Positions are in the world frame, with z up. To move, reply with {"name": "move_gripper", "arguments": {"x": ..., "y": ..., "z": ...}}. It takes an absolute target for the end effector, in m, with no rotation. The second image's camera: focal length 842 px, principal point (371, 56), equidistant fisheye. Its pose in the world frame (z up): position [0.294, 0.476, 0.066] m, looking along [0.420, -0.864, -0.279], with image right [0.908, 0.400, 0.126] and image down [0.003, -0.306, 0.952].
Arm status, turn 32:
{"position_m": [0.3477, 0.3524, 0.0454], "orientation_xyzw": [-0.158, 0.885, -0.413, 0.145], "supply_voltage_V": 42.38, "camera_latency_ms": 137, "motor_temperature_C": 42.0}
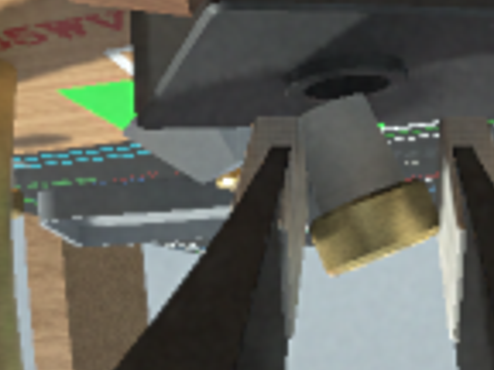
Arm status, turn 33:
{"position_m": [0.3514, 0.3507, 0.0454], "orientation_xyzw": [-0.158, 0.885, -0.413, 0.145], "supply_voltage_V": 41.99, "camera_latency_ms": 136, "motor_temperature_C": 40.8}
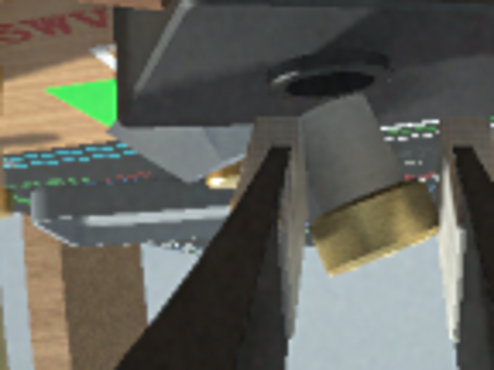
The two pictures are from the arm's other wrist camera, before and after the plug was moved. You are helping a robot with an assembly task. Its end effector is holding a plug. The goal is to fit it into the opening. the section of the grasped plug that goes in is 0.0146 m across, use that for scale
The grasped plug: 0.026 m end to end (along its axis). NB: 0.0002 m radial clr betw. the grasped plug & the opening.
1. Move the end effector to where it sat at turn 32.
{"name": "move_gripper", "arguments": {"x": 0.3477, "y": 0.3524, "z": 0.0454}}
